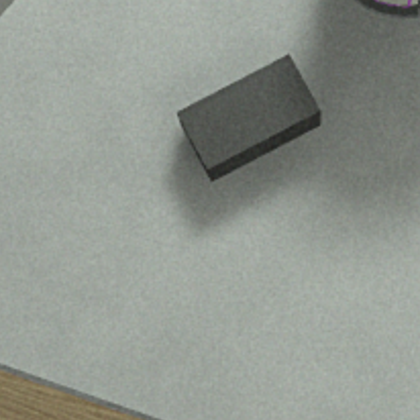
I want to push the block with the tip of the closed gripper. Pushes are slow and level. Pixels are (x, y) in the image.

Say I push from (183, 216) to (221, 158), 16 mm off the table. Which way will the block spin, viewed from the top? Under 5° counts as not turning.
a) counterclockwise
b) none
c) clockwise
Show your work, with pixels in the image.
In the image, it goes mostly up.
The center of mass is at (249, 118).
The push's line passes through the center of mass.
Pushing up, through the center of mass, slides it with almost no turn.
Answer: b
